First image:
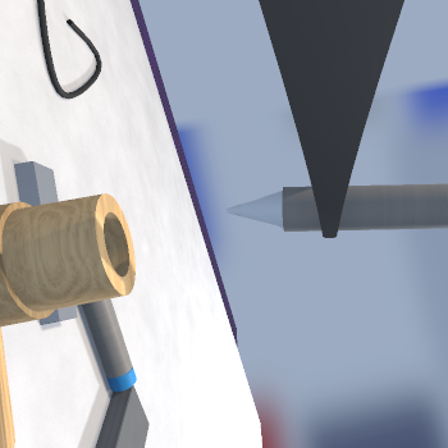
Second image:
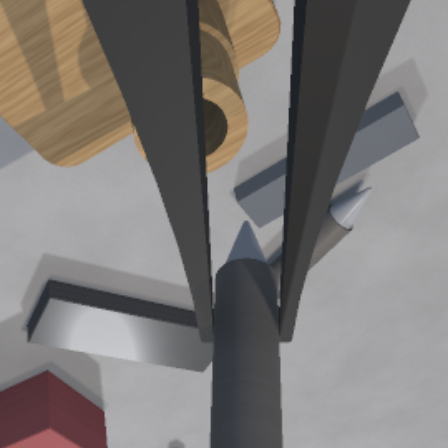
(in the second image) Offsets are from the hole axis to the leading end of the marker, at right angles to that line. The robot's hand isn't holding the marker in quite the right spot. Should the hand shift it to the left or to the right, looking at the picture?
It should shift it to the left.
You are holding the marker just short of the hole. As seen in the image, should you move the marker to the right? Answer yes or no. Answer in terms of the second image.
No
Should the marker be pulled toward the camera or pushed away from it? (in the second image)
pulled
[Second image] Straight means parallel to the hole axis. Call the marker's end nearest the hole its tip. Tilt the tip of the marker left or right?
Left
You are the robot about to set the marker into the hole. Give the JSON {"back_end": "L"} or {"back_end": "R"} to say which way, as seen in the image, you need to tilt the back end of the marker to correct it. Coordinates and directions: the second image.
{"back_end": "R"}
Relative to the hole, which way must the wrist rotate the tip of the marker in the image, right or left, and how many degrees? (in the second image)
Left, 11 degrees
